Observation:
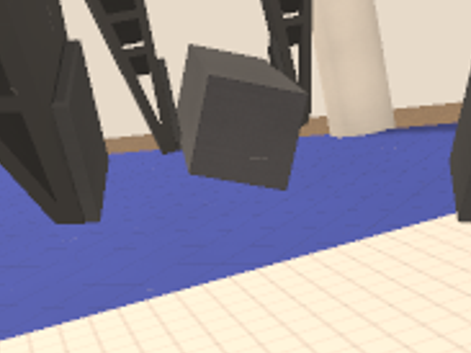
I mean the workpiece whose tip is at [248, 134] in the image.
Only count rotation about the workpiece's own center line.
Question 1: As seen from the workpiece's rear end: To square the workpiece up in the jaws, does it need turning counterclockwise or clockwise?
Clockwise

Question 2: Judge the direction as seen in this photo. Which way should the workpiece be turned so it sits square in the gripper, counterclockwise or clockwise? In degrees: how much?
22 degrees counterclockwise

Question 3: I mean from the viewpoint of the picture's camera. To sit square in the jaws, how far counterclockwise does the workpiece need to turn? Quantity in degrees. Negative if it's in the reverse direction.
22

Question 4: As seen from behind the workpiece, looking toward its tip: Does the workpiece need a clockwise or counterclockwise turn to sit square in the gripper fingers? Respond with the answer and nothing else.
Clockwise
